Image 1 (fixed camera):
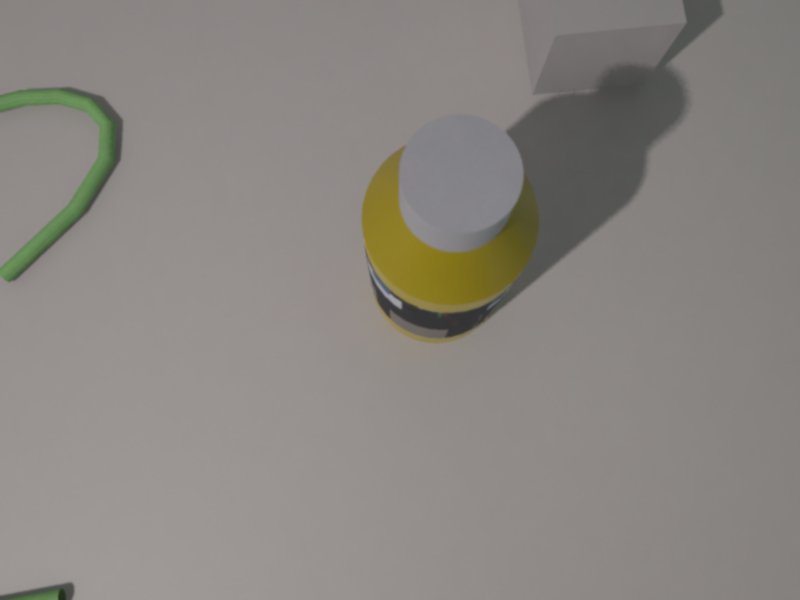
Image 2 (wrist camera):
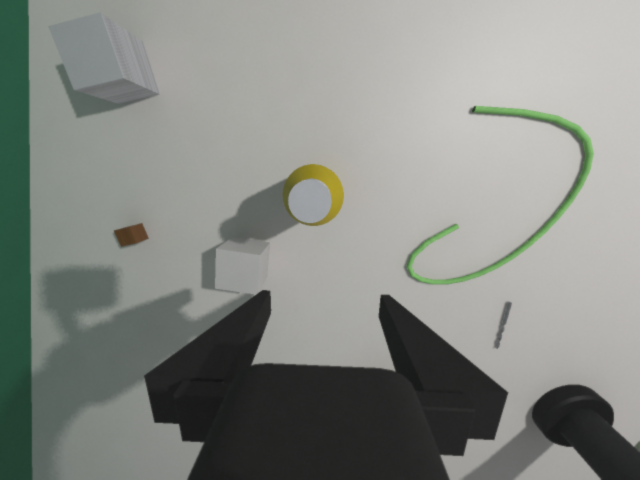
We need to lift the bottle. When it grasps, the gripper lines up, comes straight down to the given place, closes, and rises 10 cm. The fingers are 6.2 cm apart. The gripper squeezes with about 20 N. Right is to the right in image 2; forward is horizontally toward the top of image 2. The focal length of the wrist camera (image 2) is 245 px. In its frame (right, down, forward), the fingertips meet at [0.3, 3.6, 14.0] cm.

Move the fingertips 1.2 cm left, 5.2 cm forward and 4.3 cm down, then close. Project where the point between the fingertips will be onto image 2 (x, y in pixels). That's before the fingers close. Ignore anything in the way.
[308, 201]

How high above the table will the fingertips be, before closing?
10.9 cm

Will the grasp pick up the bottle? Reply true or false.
true
